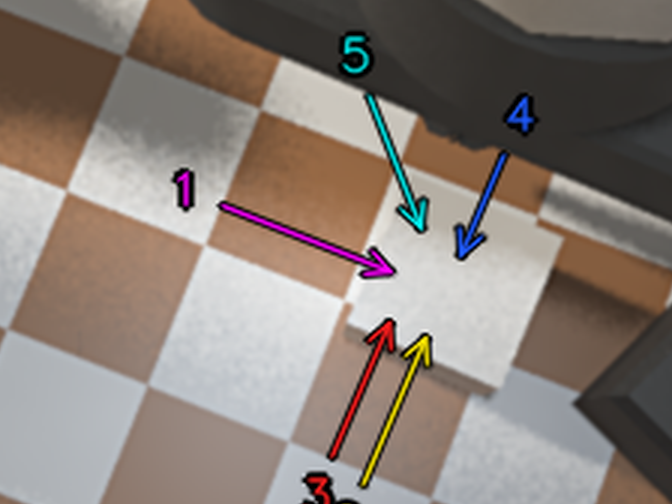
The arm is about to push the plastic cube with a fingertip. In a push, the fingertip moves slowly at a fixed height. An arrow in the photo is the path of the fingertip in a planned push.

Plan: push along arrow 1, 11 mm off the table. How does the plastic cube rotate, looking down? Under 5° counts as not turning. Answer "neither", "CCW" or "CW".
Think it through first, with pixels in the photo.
The push goes from (222, 205) to (390, 271).
In the photo, it goes mostly right.
The center of mass is at (447, 289). Projected to the push's height, it's at (444, 292).
The push's line passes through the center of mass.
Pushing right, through the center of mass, slides it with almost no turn.
Answer: neither
